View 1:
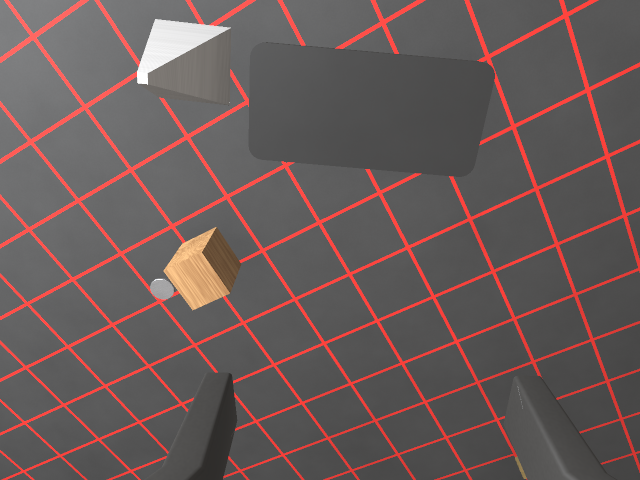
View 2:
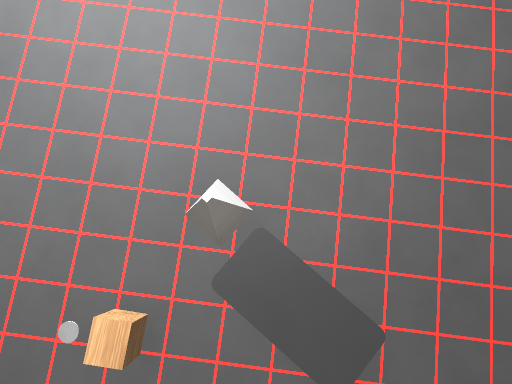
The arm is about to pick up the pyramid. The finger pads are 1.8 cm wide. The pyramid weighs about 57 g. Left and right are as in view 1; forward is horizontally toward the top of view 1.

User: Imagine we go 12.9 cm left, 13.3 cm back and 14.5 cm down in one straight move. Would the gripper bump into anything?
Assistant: No.
